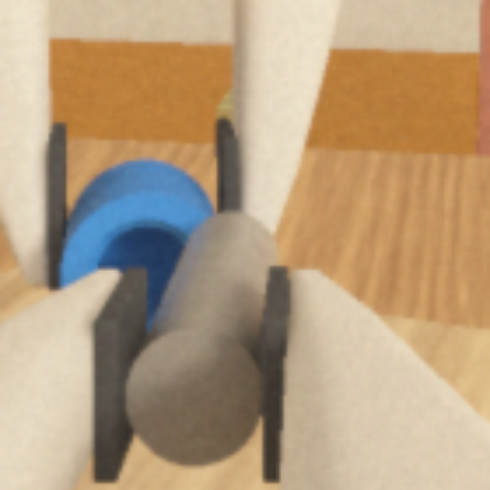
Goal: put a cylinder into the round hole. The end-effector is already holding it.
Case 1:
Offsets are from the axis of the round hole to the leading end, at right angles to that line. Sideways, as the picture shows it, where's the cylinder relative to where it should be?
Too far right

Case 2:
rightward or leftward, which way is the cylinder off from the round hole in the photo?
rightward

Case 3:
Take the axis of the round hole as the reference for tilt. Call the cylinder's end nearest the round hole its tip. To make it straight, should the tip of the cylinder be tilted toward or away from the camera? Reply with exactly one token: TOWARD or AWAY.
TOWARD

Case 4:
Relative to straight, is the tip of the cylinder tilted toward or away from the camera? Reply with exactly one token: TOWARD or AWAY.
AWAY

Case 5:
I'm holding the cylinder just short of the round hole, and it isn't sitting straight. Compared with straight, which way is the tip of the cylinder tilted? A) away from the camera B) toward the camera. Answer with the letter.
A

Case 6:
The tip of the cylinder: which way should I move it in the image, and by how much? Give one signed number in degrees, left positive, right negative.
7°
